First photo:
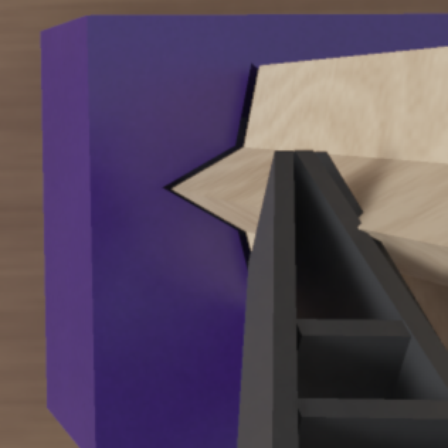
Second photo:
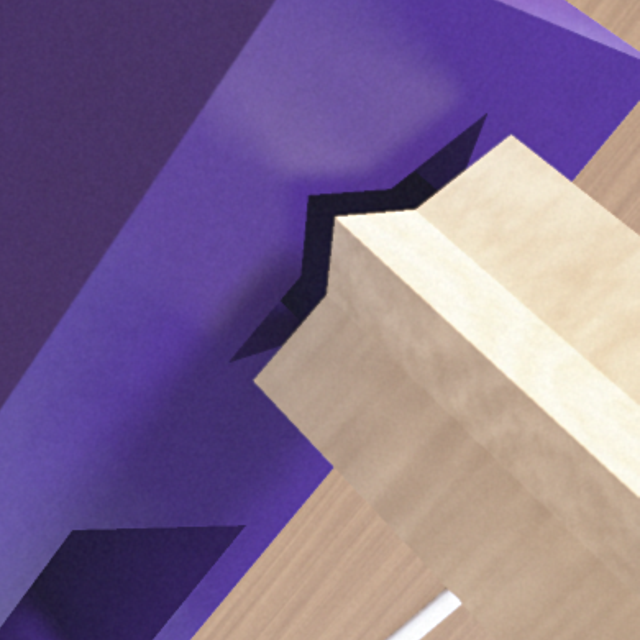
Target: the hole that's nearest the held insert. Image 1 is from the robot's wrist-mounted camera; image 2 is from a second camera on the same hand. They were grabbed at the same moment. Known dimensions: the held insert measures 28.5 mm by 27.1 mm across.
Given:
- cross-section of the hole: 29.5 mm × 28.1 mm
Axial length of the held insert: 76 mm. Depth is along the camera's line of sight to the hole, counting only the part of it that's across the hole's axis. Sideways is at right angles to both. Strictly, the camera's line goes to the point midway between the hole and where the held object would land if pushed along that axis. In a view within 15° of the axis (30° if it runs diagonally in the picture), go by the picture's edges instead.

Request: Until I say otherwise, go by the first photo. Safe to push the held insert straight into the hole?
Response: Yes. It's lined up and straight, so guide it straight in.
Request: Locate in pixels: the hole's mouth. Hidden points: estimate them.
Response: [296, 188]
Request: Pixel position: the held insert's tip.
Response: [304, 189]
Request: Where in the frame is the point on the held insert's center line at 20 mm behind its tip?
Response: [384, 201]
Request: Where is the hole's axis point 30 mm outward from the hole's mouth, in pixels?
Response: [420, 207]
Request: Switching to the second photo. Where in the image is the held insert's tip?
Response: [396, 279]
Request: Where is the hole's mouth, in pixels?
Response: [372, 260]
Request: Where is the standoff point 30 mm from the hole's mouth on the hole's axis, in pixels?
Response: [637, 505]
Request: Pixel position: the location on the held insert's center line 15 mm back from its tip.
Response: [522, 396]
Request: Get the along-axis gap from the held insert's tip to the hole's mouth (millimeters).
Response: 2.9
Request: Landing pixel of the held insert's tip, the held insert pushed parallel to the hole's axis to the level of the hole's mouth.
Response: [373, 258]
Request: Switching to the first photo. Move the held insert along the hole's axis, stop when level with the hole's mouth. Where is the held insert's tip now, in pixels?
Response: [295, 188]
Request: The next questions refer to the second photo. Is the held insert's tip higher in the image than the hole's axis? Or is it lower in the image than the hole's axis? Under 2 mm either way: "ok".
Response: ok
